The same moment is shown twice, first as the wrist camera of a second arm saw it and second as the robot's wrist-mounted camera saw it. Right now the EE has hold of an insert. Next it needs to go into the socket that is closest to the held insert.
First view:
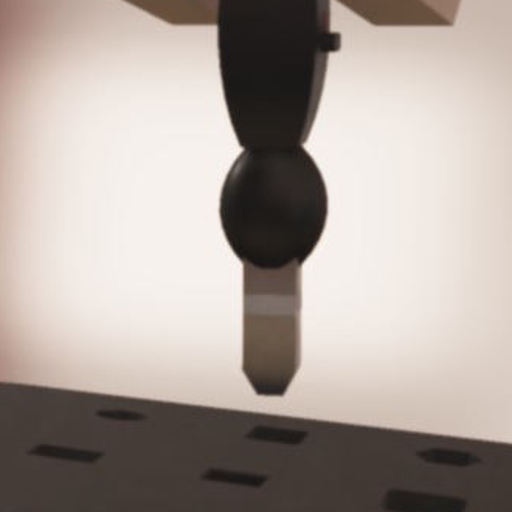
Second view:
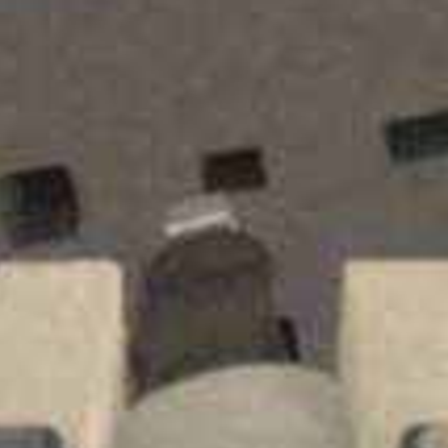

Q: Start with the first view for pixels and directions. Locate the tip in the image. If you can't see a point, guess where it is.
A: (271, 394)

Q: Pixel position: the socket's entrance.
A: (234, 477)

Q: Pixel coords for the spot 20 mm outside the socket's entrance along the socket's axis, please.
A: (245, 320)

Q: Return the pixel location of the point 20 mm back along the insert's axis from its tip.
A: (272, 230)

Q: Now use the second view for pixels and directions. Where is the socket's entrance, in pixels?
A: (232, 171)

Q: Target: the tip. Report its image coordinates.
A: (198, 208)

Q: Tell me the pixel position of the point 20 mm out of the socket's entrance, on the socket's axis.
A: (232, 226)

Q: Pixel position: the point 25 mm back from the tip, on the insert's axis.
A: (208, 285)

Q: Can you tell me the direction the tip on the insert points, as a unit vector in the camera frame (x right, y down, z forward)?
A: [-0.07, -0.20, 0.98]

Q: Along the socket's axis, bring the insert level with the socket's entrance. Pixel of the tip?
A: (200, 179)

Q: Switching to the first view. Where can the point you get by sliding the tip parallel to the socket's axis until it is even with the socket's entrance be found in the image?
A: (264, 481)

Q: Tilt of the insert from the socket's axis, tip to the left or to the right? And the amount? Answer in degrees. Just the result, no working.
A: 3 deg right

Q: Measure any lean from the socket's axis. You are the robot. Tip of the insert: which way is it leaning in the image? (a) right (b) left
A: a

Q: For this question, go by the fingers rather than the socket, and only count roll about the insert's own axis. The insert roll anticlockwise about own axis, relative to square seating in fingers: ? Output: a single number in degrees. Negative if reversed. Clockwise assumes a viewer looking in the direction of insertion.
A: +14

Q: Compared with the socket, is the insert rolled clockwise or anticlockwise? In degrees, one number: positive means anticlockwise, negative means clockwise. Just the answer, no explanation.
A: +3

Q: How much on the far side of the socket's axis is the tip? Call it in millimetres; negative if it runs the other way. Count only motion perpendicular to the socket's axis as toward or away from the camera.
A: -0.6

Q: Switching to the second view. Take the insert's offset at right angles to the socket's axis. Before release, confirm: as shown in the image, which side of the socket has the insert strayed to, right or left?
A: Left

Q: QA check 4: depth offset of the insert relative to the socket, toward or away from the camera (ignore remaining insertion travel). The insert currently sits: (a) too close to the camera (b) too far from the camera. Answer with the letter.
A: b
